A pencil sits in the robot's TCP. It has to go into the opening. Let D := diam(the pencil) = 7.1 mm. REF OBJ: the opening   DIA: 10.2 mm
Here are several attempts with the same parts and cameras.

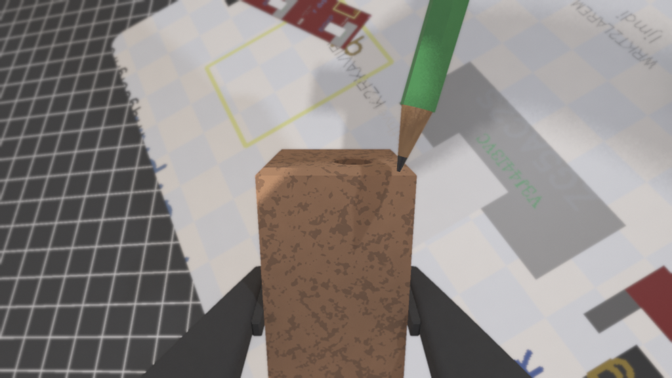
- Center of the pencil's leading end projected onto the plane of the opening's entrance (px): (397, 180)
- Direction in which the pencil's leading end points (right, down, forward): [-0.24, 0.94, 0.23]
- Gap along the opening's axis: 2 mm

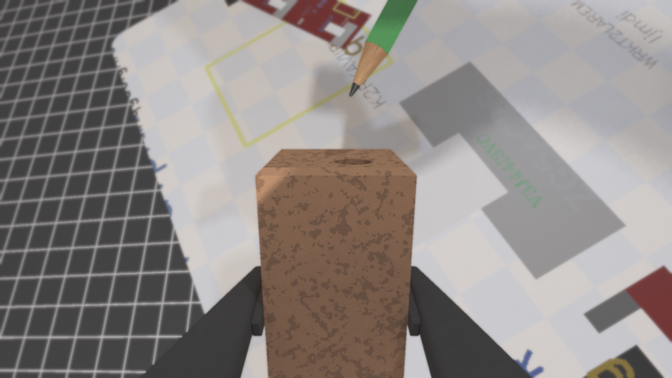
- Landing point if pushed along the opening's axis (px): (349, 162)
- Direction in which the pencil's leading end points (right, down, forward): [-0.49, 0.87, 0.09]
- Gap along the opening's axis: 16 mm

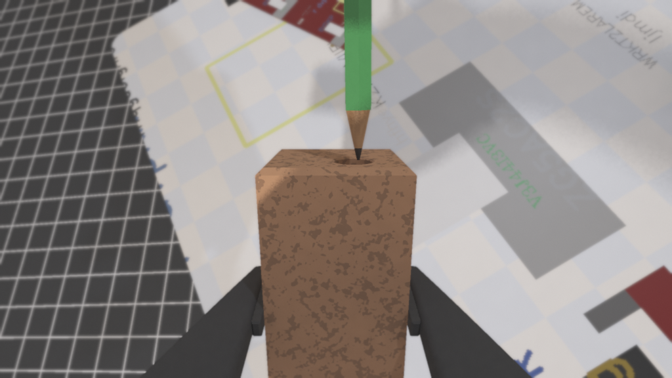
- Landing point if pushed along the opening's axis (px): (358, 161)
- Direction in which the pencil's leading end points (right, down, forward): [0.02, 0.96, 0.28]
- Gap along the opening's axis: 0 mm

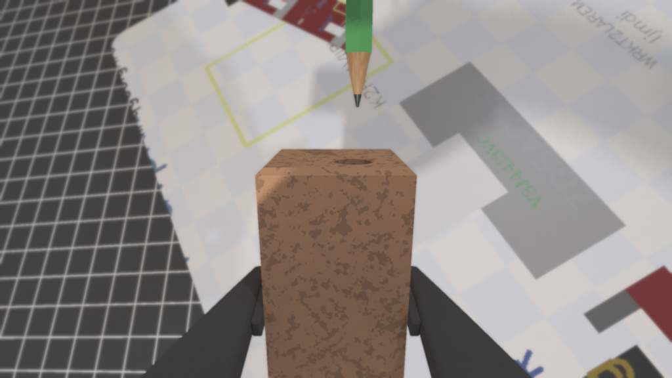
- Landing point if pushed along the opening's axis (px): (356, 160)
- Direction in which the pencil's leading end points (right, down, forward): [0.00, 0.96, 0.27]
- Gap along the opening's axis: 14 mm

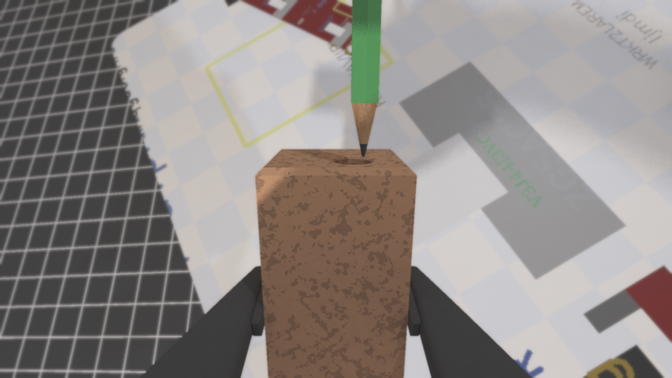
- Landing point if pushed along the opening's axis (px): (363, 165)
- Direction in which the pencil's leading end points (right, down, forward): [0.00, 0.96, 0.27]
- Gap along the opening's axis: 2 mm

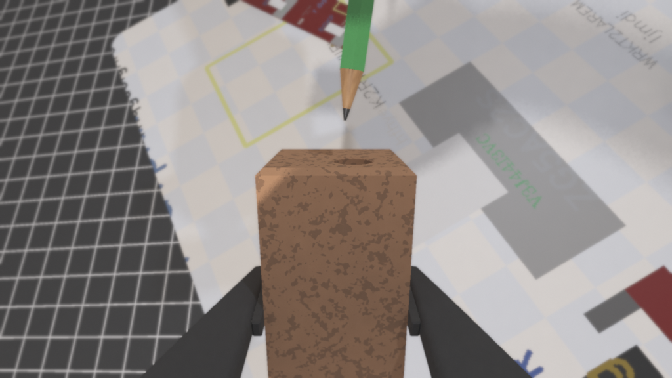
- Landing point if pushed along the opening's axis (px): (344, 158)
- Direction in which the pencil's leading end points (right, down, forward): [-0.13, 0.97, 0.22]
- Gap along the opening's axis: 10 mm

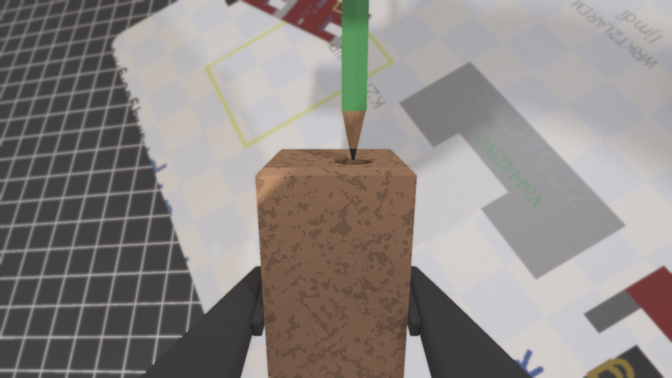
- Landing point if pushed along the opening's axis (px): (353, 160)
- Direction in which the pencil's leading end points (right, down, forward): [0.00, 0.96, 0.27]
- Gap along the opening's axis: 0 mm

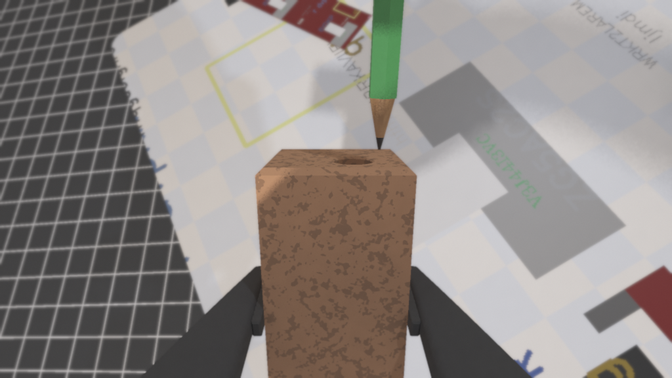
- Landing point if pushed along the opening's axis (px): (378, 163)
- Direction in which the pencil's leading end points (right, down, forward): [-0.01, 0.93, 0.38]
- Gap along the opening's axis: 3 mm
